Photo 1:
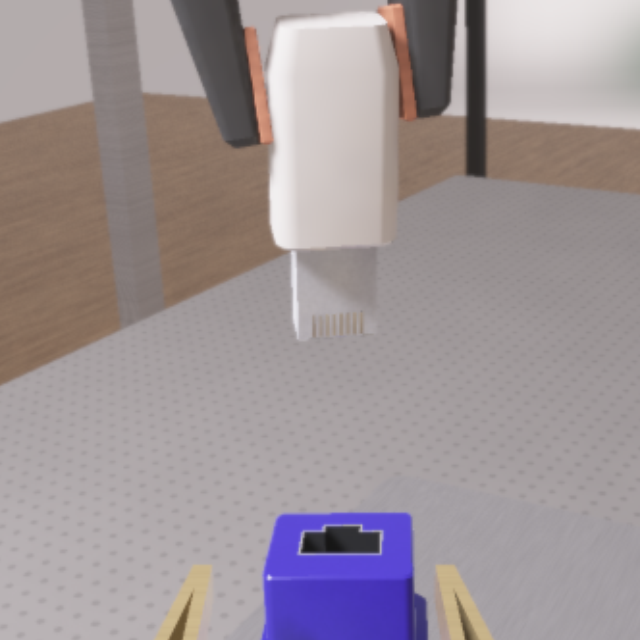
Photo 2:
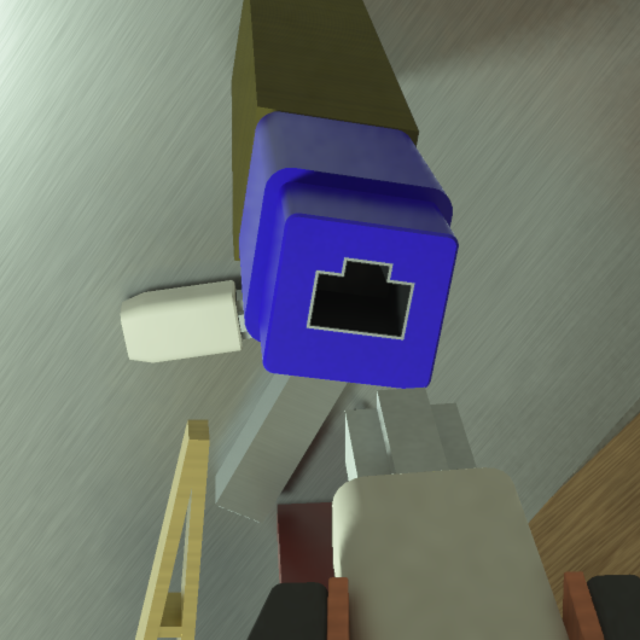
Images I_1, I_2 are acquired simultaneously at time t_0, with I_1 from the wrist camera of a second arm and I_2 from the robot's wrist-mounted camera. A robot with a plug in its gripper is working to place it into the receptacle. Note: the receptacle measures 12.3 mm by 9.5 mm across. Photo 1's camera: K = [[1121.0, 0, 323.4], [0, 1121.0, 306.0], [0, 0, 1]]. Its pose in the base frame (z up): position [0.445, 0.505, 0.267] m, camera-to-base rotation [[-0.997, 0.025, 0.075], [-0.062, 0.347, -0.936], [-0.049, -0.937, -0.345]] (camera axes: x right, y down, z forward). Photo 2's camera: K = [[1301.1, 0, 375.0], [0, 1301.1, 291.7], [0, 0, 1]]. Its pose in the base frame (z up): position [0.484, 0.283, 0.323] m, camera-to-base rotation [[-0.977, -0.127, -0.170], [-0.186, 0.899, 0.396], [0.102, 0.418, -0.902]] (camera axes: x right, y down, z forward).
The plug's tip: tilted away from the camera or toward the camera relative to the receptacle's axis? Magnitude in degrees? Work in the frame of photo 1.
away, 9°

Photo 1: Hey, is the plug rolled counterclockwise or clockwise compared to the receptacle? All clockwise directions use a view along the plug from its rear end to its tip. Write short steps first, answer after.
Across its tip, its midline runs from (295, 331) to (373, 325)
Matched to the receptacle, that would run from (295, 328) to (373, 329)
So it's rolled about 11° counterclockwise
So: counterclockwise

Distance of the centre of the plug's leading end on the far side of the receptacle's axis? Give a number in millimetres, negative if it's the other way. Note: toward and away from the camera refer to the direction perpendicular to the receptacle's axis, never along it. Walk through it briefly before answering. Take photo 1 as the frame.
Photo 1: tip at (334, 328), receptacle at (341, 542)
Photo 2: tip at (400, 431), receptacle at (360, 305)
Let g be the gap along the axis, d the offset away from photo 1's camera, and s the offset to the right in photo 1
s ≈ 0.4 mm
In photo 1 it looks 31.2 mm out along the axis: 0.89 g + 0.45 d = 31.2
In photo 2 it looks 13.9 mm out along the axis: 0.36 g - 0.86 d + 0.35 s = 13.9
Solving: g = 35.6 mm, d = -1.1 mm
So: -1.1

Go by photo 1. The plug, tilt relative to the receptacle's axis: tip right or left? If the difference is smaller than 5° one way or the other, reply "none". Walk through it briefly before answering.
Tip at (334, 328)
30 mm back along its center line: (332, 132)
If it were straight, that would be at (326, 125)
The difference has a component of 5.6 px right
At about 7.14 px/mm, that's 5.6 / 7.14 = 0.8 mm
Its rear end leans asin(0.8 / 30) = 2° that way, so its tip points left
So: none
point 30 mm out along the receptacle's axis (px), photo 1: (333, 361)
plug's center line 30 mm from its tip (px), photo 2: (450, 635)
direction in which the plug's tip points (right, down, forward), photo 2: [-0.13, -0.48, 0.87]
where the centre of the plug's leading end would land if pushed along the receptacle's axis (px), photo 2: (362, 313)
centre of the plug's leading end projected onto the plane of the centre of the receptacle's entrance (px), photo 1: (343, 545)

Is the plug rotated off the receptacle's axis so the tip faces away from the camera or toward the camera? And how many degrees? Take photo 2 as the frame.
toward, 9°

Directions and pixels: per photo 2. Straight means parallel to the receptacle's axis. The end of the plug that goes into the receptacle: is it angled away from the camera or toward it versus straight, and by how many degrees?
Toward the camera, 9°
